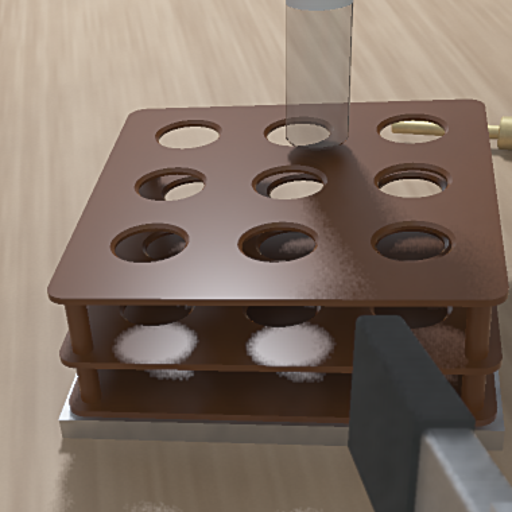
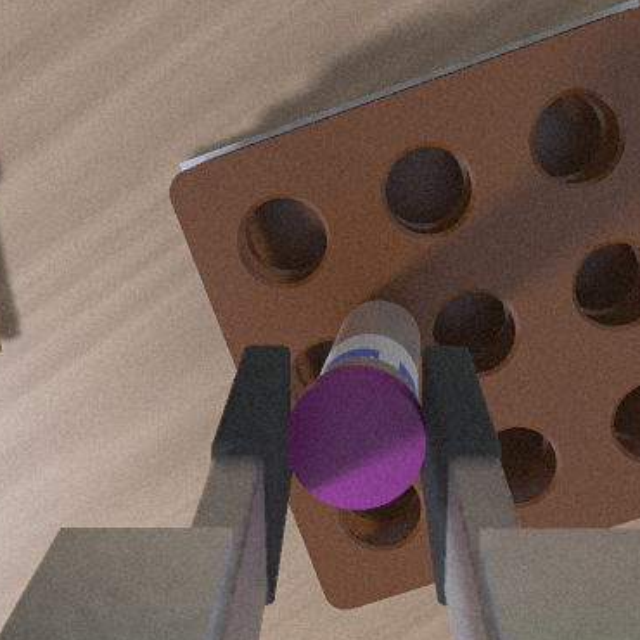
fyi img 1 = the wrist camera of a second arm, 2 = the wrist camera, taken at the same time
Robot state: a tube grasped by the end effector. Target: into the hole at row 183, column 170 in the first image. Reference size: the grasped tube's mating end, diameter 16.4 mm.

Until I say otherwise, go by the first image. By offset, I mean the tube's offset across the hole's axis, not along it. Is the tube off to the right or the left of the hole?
It's off to the right.
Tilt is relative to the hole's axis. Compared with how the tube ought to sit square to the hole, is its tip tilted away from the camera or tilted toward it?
Toward it
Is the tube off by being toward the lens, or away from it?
Away from the lens, 13 mm.
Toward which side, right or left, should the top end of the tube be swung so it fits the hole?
left
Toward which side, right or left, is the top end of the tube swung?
right
